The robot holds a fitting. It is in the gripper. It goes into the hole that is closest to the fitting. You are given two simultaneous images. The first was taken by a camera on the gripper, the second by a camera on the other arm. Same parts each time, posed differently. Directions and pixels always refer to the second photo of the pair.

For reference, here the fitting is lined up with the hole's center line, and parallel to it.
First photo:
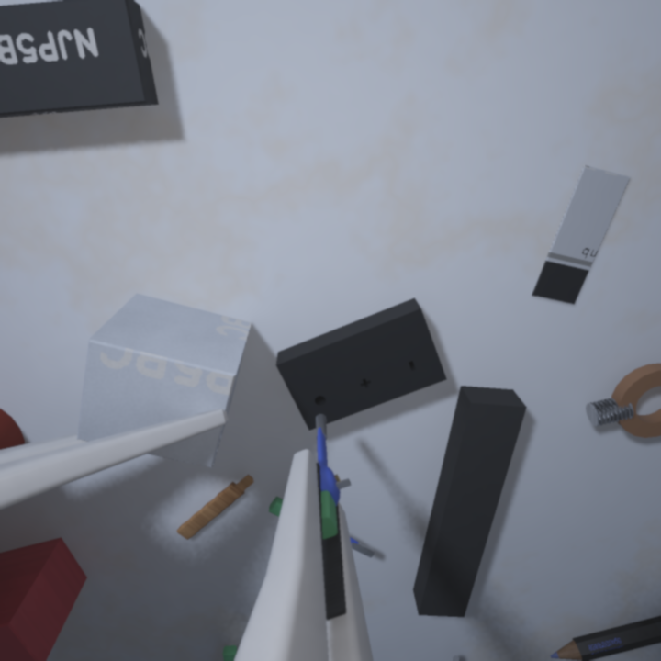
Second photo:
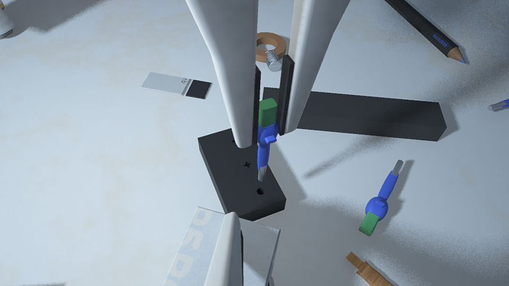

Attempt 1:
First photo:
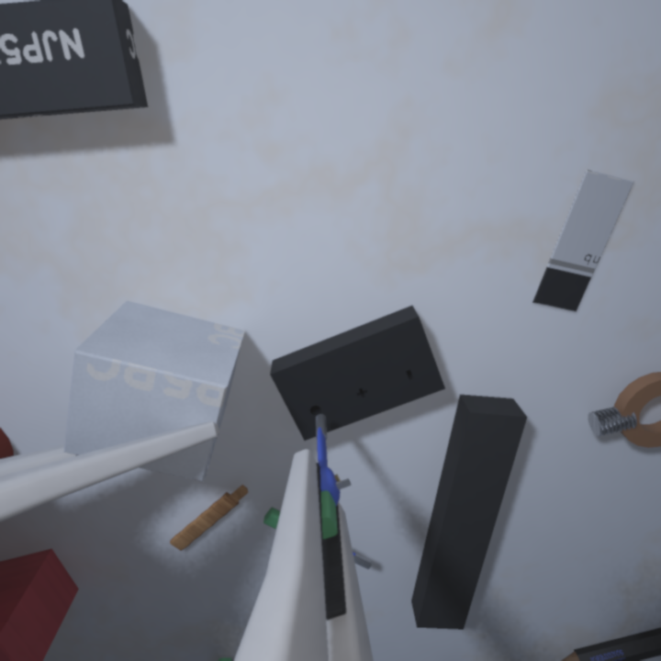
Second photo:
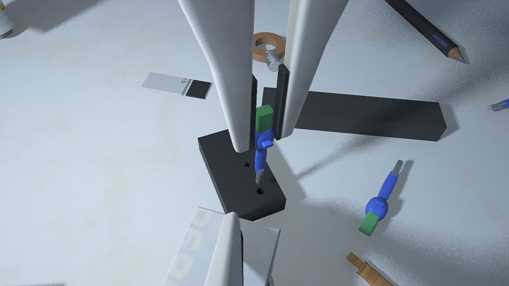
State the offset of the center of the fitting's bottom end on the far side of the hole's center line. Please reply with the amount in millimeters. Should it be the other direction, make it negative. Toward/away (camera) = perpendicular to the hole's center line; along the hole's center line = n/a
1.7

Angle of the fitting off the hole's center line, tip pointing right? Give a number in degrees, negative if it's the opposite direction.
0.0

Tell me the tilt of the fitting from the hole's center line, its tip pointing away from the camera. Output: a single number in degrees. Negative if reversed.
0.0

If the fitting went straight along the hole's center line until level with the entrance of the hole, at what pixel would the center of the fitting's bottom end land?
(258, 188)

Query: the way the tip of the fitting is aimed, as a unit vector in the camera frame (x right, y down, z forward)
[-0.03, 0.62, 0.78]

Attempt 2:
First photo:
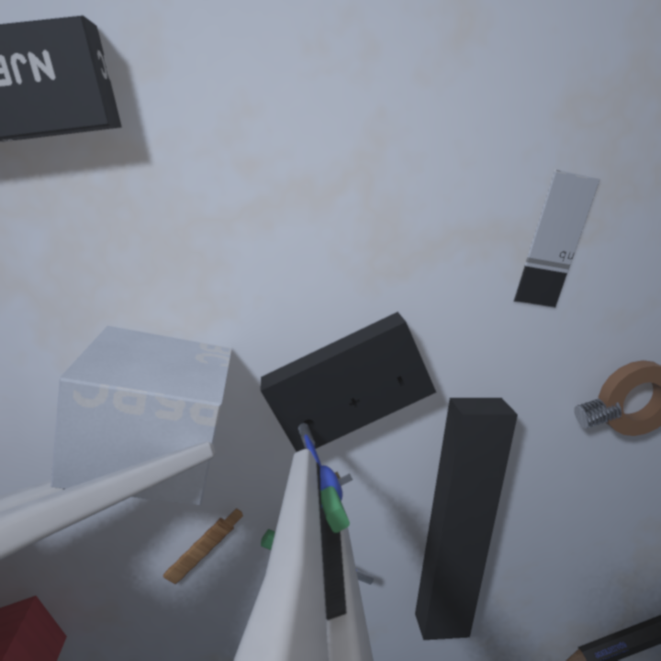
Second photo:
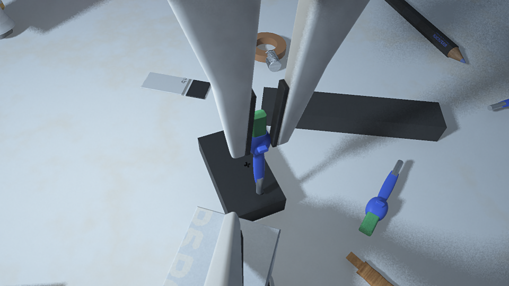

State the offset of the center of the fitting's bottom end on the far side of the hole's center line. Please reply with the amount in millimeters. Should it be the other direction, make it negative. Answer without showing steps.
-2.1

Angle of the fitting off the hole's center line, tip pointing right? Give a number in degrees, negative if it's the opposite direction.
3.5

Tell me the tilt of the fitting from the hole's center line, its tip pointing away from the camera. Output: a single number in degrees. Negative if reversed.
-5.8

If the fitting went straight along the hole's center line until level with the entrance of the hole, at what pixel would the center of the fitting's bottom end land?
(259, 194)

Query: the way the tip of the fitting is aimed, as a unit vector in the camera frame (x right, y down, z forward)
[0.03, 0.70, 0.71]

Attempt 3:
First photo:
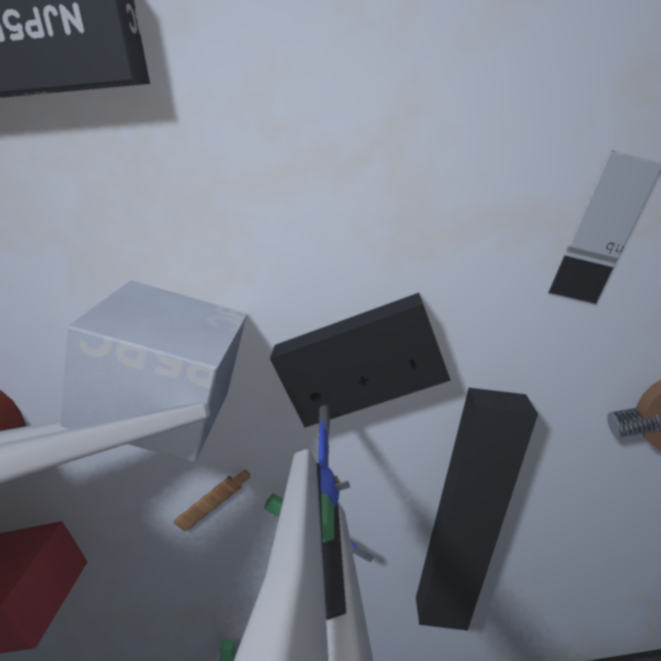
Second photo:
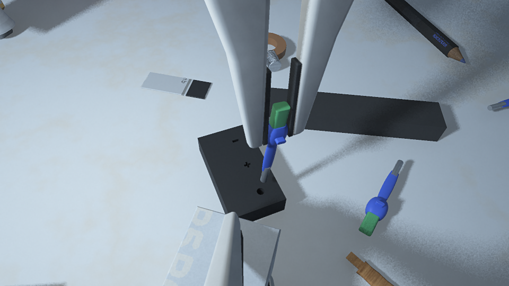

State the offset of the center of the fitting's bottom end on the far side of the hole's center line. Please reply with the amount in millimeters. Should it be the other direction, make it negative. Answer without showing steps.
3.6

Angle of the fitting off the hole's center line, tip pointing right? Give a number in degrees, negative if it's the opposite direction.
-5.0

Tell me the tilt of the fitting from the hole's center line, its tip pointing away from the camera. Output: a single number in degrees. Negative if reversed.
-2.9

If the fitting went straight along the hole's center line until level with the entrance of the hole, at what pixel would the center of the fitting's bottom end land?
(263, 185)

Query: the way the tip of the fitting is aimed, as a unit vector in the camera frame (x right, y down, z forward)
[-0.12, 0.65, 0.75]

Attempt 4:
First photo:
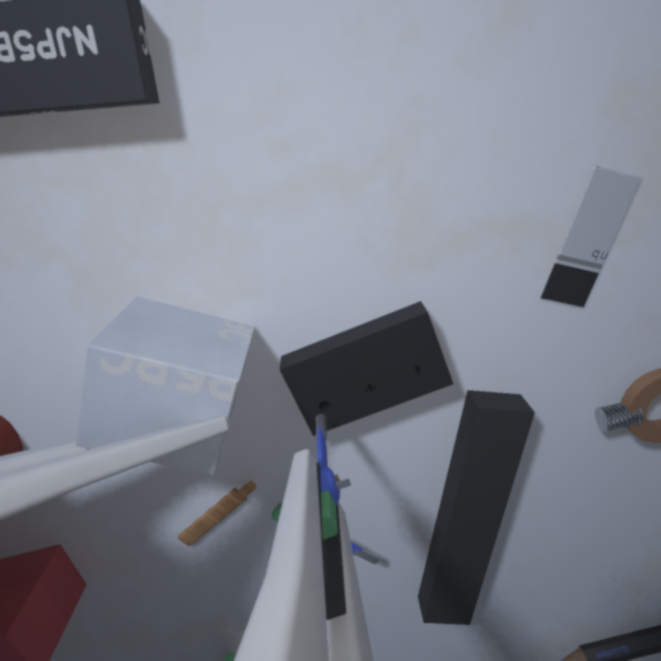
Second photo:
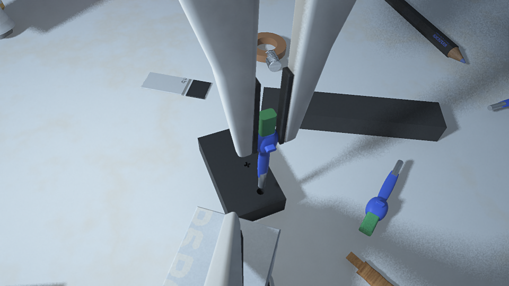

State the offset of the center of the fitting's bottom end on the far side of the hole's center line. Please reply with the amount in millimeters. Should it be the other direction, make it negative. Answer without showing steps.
-1.4

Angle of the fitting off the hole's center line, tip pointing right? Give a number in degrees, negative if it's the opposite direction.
0.0

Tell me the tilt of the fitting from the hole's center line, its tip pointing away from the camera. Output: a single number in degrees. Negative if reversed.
0.0

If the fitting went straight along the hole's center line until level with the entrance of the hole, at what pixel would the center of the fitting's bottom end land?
(260, 193)

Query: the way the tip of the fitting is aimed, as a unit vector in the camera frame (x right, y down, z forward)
[-0.03, 0.62, 0.78]
